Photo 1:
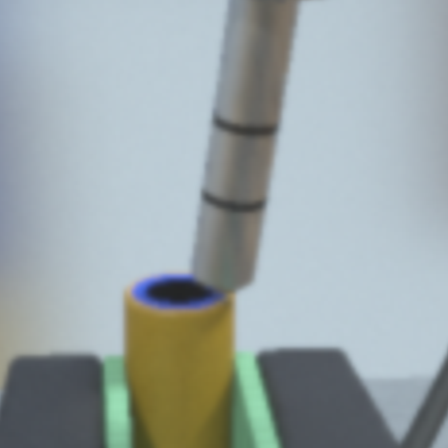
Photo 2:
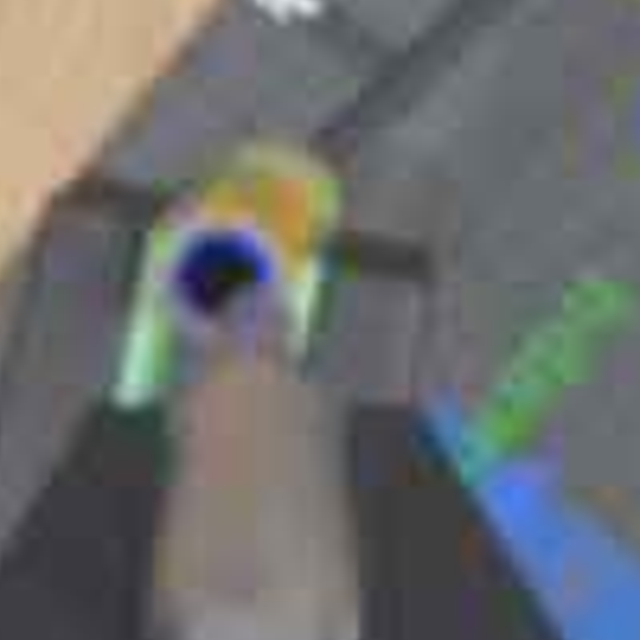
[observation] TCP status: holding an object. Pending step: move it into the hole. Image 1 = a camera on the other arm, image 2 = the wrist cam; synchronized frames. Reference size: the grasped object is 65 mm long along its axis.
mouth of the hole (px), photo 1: [179, 291]
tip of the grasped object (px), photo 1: [221, 283]
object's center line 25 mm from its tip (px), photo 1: [259, 35]
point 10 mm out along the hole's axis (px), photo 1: [179, 196]
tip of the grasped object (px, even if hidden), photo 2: [259, 318]
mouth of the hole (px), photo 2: [221, 276]
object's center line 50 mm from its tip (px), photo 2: [254, 560]
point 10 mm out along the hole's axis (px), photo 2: [206, 298]
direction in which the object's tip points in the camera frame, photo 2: [0.01, -0.32, 0.95]
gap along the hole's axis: 1.8 mm
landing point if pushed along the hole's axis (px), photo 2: [261, 314]
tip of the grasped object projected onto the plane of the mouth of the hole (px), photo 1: [220, 299]

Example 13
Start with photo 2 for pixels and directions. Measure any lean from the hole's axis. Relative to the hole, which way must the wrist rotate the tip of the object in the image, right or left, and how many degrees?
Right, 6 degrees

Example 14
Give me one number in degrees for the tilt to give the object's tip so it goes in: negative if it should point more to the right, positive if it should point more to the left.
-6°

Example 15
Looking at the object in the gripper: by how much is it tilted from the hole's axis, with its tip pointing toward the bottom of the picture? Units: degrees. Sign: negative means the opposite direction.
-6

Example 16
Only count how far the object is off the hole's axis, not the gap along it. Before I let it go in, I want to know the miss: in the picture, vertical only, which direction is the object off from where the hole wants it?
Down

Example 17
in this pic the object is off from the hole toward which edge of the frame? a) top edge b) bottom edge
b
